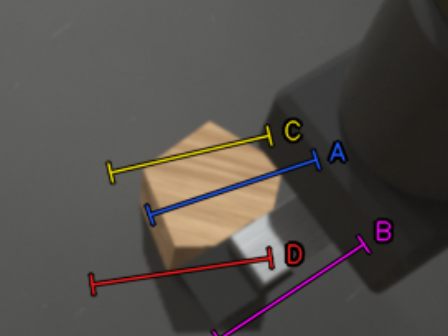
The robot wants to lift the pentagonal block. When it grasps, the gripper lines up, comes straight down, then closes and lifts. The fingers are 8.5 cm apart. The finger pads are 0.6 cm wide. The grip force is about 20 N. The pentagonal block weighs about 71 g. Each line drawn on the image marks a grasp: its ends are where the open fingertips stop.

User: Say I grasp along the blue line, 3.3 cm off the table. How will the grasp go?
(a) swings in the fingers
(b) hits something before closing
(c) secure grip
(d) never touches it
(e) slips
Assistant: c
